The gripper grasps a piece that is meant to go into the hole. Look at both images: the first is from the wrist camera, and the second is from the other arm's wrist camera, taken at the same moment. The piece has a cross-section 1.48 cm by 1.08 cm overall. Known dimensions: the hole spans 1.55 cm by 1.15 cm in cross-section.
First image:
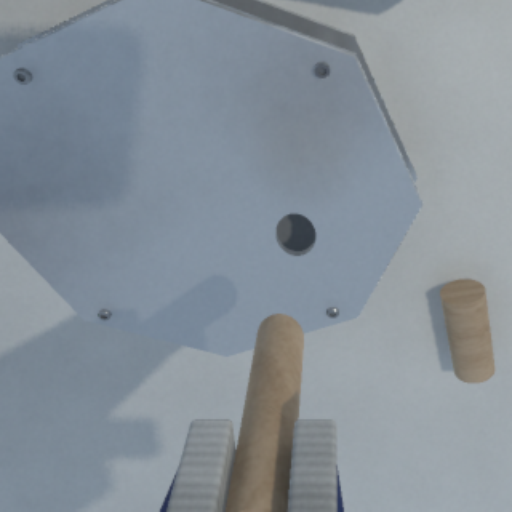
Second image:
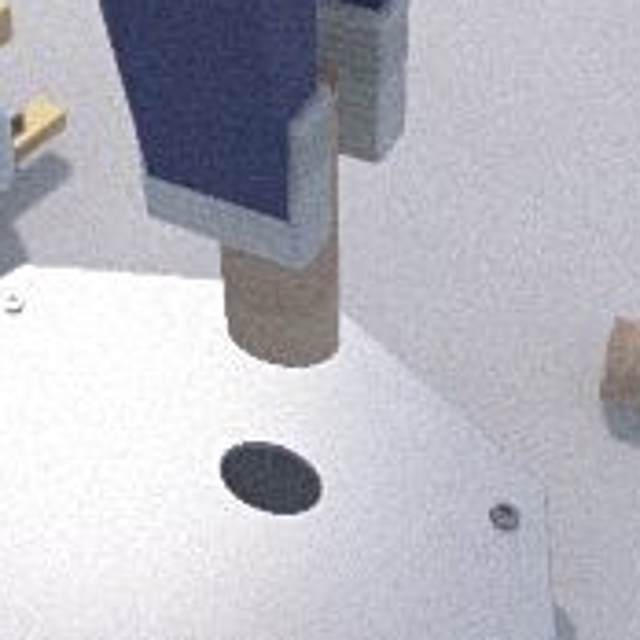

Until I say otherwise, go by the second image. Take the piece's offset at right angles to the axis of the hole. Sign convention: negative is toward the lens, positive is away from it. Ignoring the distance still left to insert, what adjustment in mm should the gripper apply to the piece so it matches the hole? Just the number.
1
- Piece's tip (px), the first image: (280, 338)
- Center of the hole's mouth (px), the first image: (295, 235)
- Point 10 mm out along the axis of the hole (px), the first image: (292, 260)
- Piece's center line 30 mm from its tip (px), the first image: (264, 472)
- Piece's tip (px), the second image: (282, 331)
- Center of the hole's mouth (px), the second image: (270, 477)
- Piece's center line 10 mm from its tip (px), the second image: (279, 275)
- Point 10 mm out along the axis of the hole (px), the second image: (271, 436)
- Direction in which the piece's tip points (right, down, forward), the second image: [0.14, 0.71, 0.69]
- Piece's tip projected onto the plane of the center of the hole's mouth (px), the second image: (274, 484)
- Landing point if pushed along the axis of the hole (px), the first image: (293, 238)
